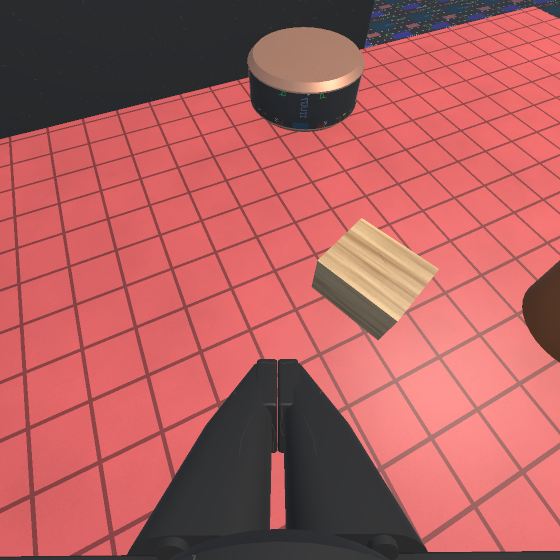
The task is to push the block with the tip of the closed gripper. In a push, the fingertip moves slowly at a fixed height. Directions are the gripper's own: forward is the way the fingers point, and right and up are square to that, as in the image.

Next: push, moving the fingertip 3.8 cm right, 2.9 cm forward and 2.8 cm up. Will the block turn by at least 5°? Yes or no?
No

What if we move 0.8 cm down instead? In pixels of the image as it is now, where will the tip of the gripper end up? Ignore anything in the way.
(278, 395)

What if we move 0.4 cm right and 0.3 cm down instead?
(286, 386)
